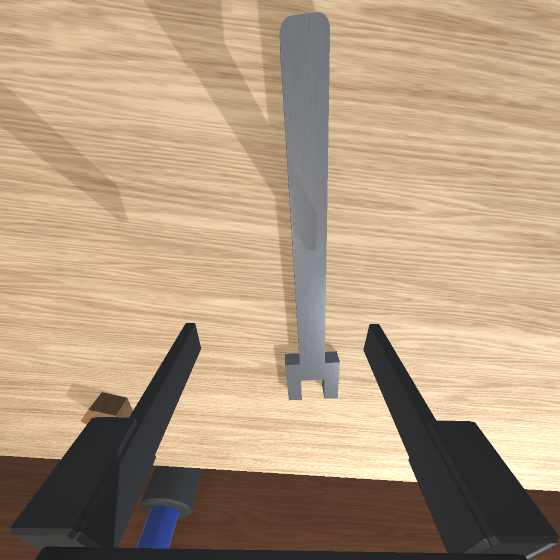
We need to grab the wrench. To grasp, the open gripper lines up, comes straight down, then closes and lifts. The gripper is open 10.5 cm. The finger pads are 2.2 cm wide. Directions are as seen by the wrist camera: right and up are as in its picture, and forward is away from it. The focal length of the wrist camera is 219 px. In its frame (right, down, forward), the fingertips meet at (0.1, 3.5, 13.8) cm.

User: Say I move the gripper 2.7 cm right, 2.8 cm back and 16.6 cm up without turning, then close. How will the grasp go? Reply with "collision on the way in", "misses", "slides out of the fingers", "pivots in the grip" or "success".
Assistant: pivots in the grip
